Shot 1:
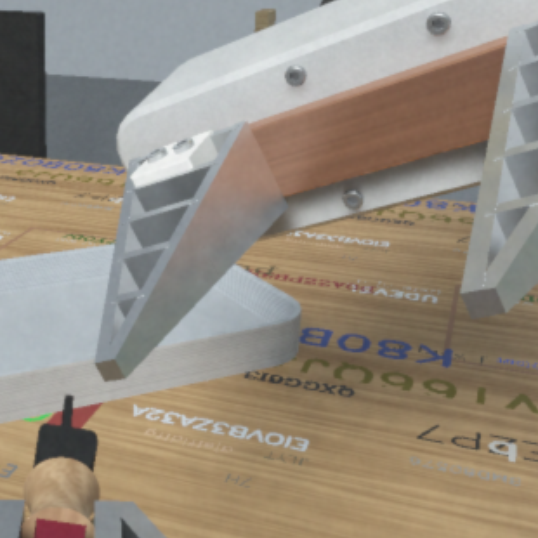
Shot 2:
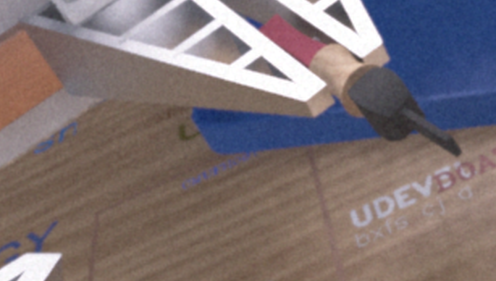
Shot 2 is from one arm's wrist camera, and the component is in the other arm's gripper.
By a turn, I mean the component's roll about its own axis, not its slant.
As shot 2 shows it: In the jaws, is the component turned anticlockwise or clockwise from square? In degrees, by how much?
Anticlockwise, 8°

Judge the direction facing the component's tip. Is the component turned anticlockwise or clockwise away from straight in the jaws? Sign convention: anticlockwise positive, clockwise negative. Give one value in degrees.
8

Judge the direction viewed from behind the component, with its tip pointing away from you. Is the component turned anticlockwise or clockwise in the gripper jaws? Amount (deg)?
Clockwise, 8°

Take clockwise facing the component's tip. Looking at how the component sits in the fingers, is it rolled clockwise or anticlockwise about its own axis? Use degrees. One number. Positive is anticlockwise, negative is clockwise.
8
